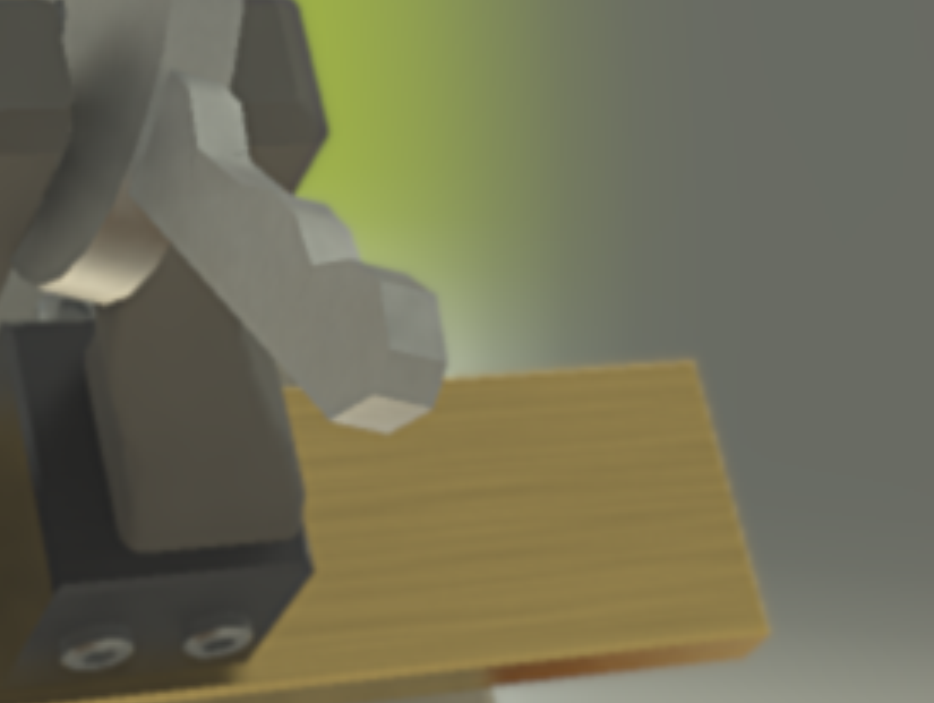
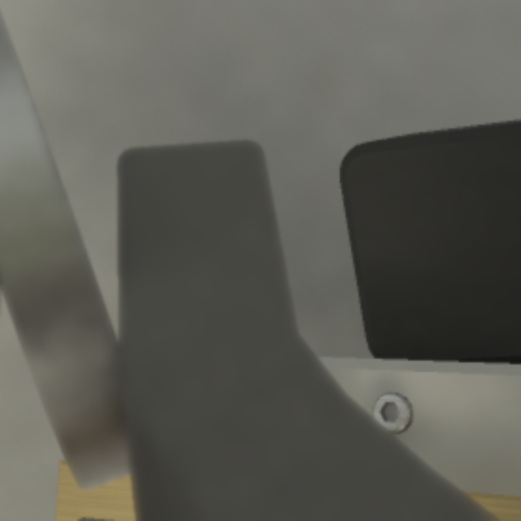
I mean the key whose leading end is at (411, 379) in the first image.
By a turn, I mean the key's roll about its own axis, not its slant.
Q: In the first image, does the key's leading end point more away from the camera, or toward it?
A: toward
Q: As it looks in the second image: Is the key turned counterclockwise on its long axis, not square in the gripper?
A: yes
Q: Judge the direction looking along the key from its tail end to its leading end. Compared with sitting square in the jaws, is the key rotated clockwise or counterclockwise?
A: counterclockwise
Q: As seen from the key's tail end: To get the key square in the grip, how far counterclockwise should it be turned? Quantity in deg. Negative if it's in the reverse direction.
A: -16
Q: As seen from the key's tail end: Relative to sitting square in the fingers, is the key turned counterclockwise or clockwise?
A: counterclockwise
